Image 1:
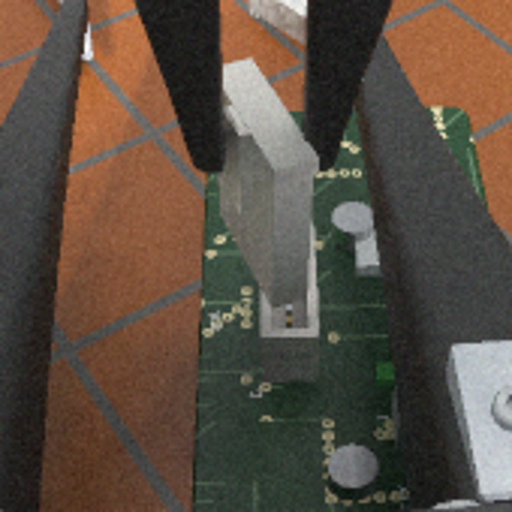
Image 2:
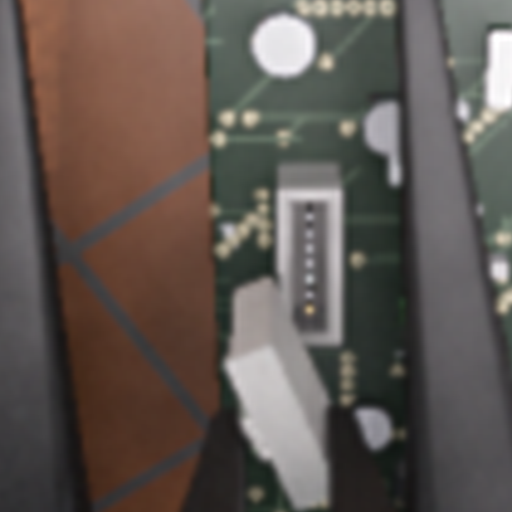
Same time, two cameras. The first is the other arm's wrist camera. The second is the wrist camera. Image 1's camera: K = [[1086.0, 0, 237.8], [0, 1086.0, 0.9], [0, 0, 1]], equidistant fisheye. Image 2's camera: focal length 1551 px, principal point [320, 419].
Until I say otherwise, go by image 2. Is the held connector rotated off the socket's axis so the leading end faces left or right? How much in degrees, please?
1.4 deg left
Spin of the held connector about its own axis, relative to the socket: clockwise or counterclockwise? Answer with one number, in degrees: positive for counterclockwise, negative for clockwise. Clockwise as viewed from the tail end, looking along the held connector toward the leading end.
22.4
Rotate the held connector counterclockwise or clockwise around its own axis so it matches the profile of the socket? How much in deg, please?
22.4 deg clockwise
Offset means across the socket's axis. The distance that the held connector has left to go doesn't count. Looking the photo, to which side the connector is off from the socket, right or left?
Left
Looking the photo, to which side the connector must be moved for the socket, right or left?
Right
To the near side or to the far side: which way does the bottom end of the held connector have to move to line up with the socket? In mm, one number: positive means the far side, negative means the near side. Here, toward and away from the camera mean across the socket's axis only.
-5.5
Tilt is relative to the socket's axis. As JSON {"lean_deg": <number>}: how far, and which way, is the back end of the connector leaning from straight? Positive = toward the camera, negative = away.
{"lean_deg": 2.0}
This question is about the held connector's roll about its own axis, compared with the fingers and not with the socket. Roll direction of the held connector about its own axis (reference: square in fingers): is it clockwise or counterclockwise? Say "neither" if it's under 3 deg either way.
counterclockwise
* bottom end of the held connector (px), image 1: [262, 255]
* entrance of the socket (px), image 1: [288, 276]
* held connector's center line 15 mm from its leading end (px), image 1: [262, 167]
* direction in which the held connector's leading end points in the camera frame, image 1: [0.01, 0.82, 0.57]
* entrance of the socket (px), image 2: [309, 268]
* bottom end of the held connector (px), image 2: [282, 345]
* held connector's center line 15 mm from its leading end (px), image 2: [283, 397]
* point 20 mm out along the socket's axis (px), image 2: [309, 334]
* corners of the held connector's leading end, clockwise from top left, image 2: [235, 289], [271, 275], [328, 398], [293, 412]
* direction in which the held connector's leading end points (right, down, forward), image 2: [-0.03, -0.42, 0.91]
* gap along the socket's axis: 10.8 mm
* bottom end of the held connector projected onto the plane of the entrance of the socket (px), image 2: [284, 309]
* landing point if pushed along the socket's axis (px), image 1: [264, 309]
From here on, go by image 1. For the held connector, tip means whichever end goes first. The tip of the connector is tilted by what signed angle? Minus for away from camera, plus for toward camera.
+1.9°
